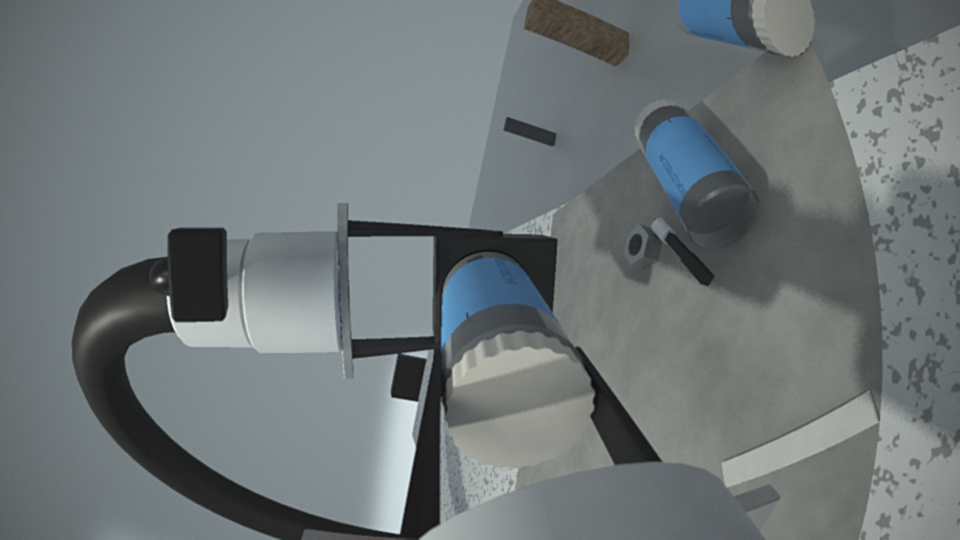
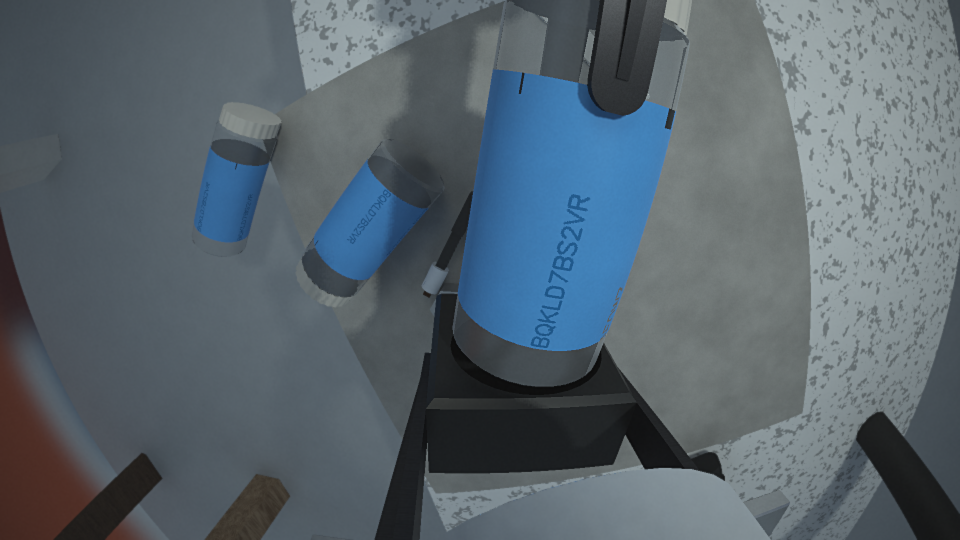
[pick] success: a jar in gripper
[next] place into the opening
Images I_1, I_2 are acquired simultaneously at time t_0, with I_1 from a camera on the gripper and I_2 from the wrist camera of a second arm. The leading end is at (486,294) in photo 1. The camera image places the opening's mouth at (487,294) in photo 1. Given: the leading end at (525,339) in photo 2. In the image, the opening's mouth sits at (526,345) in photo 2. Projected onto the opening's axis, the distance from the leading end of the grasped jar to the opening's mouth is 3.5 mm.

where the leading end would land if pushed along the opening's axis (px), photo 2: (524,347)
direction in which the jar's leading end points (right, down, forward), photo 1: [-0.06, -0.26, 0.96]
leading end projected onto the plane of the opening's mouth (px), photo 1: (485,292)
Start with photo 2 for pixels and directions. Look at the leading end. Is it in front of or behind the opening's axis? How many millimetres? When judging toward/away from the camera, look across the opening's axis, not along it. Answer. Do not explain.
1.3 mm in front
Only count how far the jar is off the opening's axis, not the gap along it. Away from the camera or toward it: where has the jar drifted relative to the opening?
Toward it
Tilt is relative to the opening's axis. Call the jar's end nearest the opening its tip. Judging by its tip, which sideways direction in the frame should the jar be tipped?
Right
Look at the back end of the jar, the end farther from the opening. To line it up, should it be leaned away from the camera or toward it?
Away
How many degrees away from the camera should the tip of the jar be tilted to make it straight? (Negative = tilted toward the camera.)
-3.2°
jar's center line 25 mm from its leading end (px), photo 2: (541,279)
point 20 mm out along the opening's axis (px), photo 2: (532,297)
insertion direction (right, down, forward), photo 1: [-0.14, -0.16, 0.98]
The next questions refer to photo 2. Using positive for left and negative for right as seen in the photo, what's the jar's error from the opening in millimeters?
+0.9 mm
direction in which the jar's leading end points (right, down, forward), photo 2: [-0.15, 0.88, 0.45]
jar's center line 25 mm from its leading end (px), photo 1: (491,309)
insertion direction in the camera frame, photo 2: [-0.04, 0.92, 0.38]
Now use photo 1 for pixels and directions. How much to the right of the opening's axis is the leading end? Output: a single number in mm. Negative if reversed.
-1.0
